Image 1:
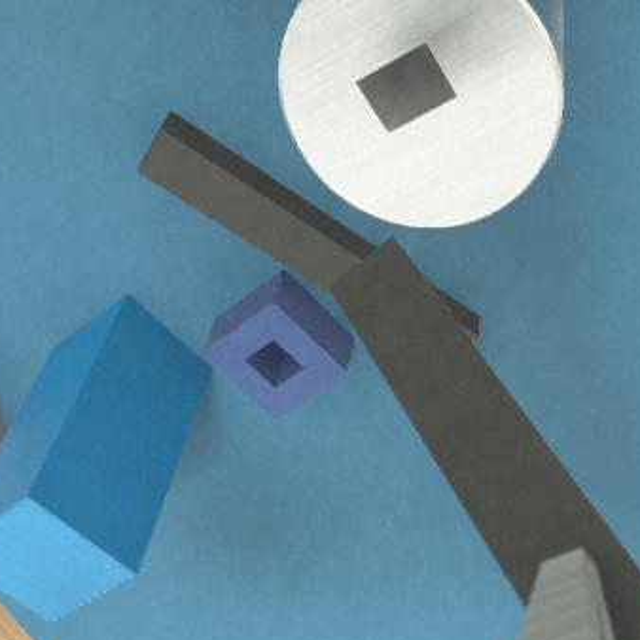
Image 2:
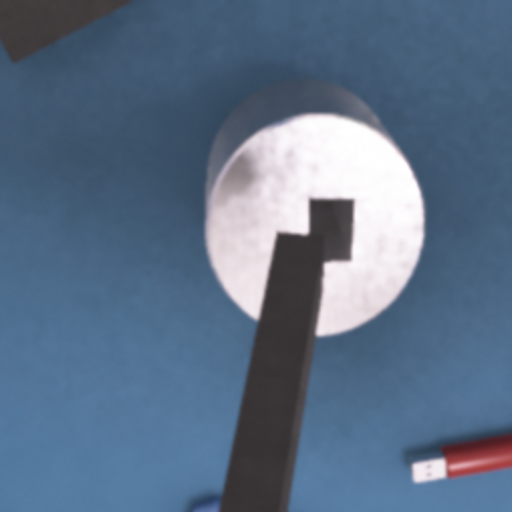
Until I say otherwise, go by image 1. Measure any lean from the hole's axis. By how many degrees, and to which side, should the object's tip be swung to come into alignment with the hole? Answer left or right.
25 degrees, right
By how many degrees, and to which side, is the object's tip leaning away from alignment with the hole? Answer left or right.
25 degrees, left
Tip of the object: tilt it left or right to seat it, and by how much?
Right by 25°
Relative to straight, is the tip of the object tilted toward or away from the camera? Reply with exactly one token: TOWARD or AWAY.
AWAY
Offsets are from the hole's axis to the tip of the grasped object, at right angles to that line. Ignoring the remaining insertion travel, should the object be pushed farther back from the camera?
No.
